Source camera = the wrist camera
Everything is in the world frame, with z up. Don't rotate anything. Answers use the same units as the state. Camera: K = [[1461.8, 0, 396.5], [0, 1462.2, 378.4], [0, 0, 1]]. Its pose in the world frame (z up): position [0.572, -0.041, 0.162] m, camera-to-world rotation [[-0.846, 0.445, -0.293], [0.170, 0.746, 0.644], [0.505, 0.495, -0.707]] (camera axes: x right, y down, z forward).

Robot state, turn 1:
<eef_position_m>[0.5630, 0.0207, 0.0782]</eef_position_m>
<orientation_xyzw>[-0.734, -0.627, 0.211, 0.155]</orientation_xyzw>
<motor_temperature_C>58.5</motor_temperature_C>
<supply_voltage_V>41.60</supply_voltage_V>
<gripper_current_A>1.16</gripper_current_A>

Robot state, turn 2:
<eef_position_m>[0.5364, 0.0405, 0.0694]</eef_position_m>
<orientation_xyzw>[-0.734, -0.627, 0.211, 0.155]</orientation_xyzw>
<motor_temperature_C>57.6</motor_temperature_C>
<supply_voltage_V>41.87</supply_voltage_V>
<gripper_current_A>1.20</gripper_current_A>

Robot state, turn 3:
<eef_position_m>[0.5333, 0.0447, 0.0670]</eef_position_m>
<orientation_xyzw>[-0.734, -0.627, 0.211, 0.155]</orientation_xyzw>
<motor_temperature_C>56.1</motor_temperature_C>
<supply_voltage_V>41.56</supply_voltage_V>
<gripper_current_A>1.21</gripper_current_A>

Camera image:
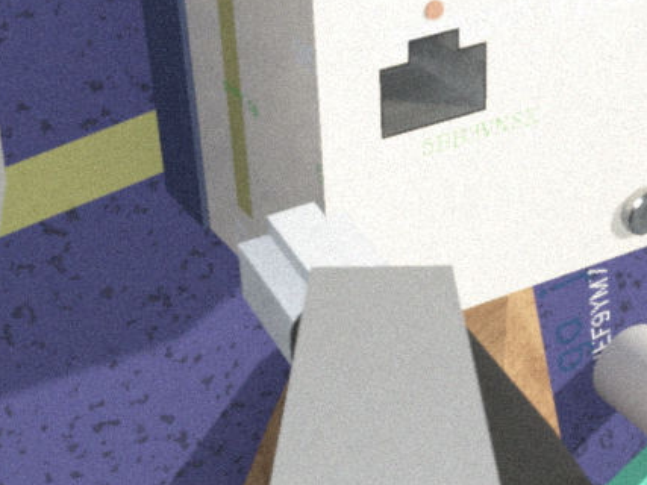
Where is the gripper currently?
[0.5333, 0.0447, 0.0670]
